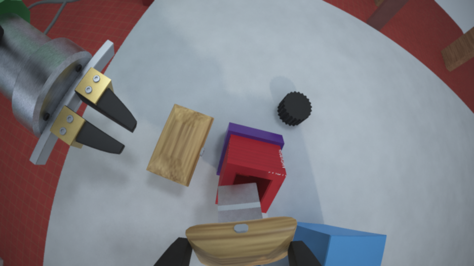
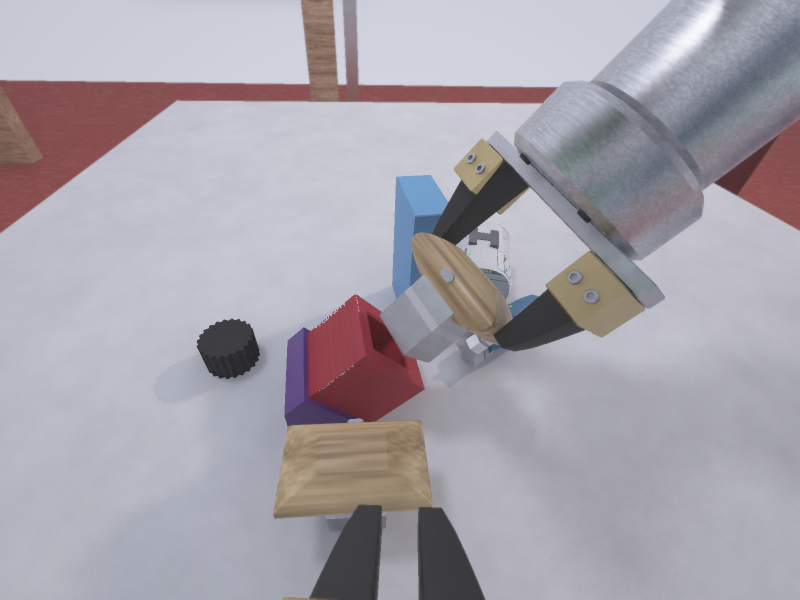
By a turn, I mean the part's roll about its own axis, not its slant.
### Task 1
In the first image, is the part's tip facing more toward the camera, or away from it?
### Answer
away

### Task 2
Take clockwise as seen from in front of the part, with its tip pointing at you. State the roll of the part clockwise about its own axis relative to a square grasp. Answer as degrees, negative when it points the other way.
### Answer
+4

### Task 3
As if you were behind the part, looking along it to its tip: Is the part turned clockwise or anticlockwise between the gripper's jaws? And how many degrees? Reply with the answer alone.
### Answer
anticlockwise, 4°
